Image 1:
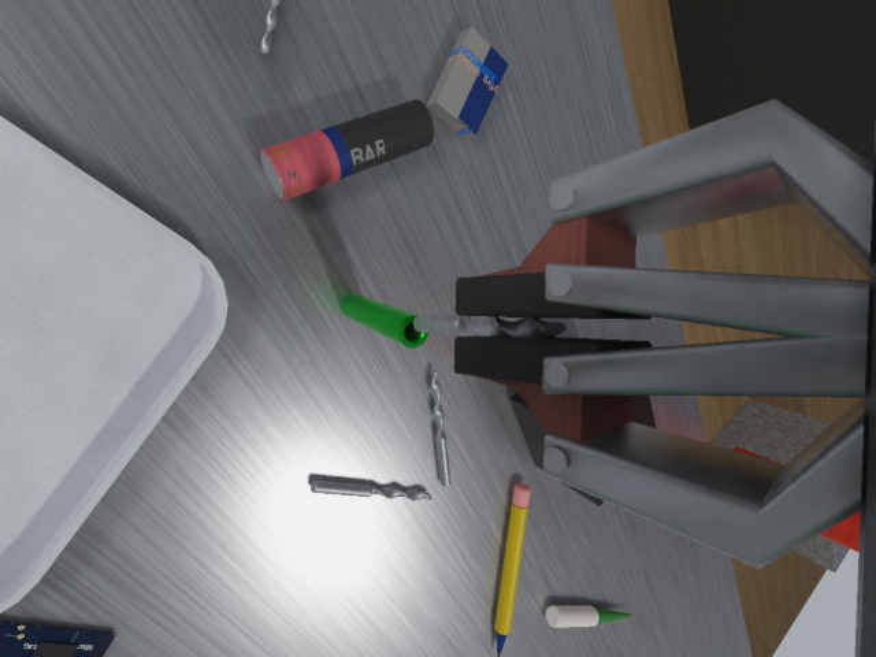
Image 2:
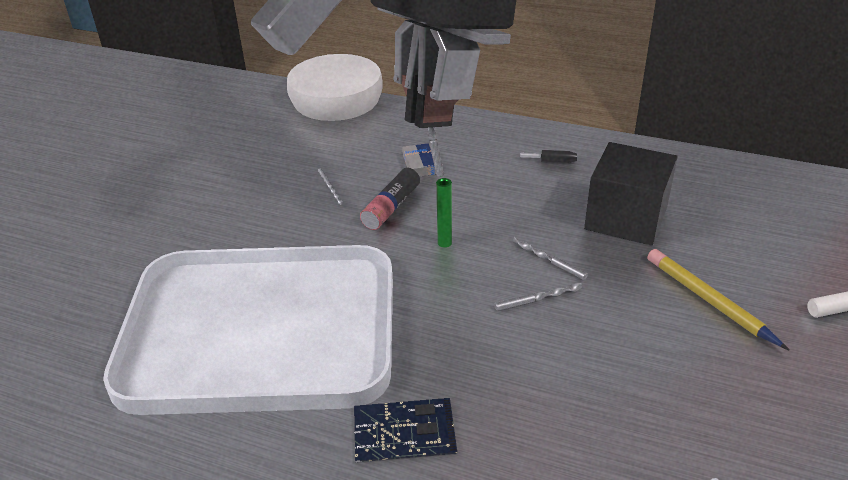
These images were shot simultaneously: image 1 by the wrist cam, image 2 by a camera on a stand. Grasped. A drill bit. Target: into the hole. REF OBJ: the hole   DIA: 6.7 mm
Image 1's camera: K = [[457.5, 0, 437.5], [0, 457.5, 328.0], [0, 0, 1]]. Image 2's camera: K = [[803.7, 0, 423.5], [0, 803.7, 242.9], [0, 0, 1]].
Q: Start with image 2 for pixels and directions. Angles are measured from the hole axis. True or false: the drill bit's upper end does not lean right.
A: true

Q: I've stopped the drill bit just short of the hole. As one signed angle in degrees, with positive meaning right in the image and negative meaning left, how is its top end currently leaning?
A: -10°

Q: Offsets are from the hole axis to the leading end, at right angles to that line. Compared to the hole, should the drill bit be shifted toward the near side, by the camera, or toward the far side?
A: Toward the near side, 2.7 mm.

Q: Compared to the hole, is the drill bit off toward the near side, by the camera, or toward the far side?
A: Toward the far side, 2.7 mm.

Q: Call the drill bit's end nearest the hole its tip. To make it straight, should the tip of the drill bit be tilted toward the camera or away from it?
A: The tip should be tilted 5° away from the camera.

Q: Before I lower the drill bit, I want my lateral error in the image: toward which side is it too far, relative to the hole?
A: The left.

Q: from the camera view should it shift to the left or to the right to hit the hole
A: to the right
